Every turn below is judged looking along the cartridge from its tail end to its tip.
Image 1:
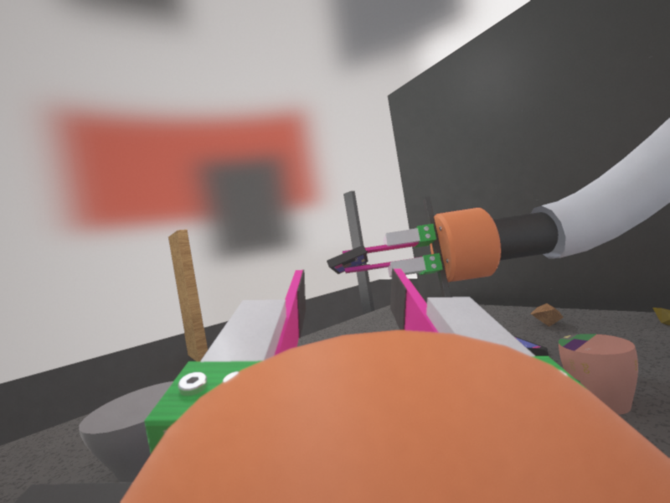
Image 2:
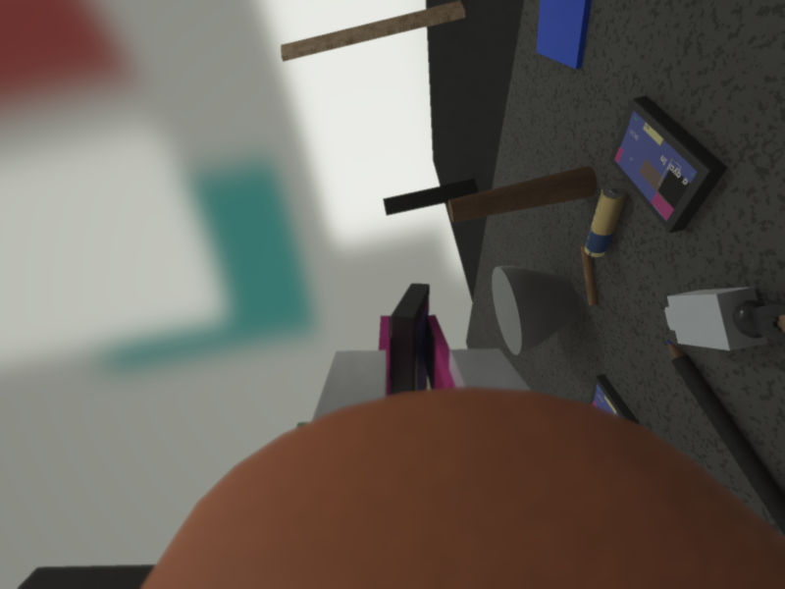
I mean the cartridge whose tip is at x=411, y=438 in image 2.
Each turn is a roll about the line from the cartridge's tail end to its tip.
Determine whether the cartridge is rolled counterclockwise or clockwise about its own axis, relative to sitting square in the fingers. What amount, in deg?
14° clockwise
